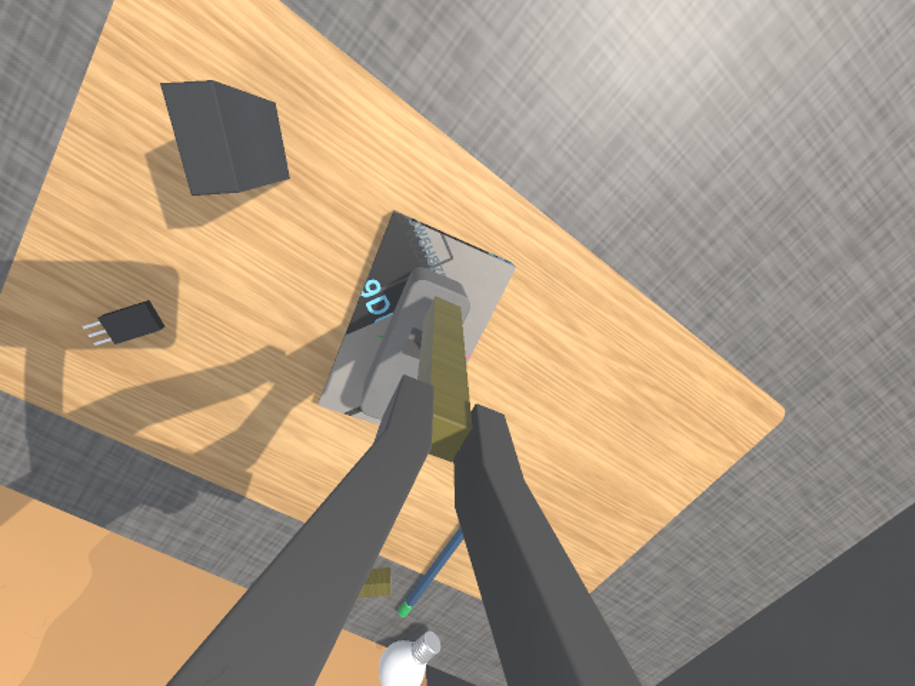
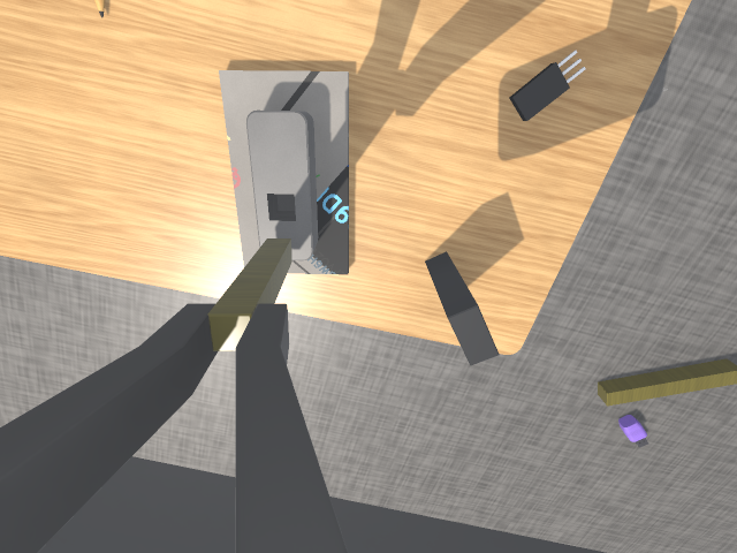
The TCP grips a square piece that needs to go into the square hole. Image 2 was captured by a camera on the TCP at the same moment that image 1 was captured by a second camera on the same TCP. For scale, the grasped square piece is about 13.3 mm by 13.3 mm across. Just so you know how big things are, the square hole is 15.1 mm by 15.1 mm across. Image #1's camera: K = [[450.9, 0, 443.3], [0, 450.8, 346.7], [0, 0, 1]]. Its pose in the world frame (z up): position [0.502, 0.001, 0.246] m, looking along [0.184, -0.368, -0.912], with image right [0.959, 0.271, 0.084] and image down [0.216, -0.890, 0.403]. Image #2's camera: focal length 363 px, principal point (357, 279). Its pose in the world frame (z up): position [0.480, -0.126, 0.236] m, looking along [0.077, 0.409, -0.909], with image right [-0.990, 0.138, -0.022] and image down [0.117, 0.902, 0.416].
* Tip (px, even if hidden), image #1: (442, 313)
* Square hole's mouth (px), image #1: (421, 345)
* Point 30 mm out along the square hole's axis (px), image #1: (423, 372)
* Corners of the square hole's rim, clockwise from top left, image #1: (413, 327), (440, 338), (428, 363), (401, 353)
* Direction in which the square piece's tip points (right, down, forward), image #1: [0.00, -0.44, 0.90]
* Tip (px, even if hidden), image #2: (279, 249)
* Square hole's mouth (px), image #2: (281, 207)
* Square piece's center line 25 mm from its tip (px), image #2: (271, 263)
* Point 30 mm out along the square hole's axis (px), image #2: (268, 222)
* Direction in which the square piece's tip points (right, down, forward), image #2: [-0.04, -0.35, 0.94]
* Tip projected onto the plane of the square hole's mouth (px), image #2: (282, 245)
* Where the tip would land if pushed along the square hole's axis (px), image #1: (440, 307)
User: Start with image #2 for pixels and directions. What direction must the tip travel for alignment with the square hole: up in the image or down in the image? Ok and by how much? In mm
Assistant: Up, 22.1 mm
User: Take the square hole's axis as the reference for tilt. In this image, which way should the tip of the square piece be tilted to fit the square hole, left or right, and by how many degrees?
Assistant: Right, 4 degrees
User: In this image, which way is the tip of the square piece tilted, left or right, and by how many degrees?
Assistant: Left, 4 degrees
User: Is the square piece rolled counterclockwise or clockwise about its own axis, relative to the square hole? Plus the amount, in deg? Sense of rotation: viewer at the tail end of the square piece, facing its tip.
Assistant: Clockwise, 1 degree
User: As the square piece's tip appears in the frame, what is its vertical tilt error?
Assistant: Tip tilted down
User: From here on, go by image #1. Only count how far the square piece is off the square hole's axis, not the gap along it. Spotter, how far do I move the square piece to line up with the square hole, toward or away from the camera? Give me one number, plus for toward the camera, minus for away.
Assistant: -18.2 mm
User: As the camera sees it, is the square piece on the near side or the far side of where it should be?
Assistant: the near side
